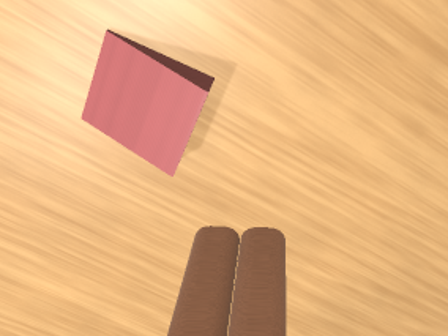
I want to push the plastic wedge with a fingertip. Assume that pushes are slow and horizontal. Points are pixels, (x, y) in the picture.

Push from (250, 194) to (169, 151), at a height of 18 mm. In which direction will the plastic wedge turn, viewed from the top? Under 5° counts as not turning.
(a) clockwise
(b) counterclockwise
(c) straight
a
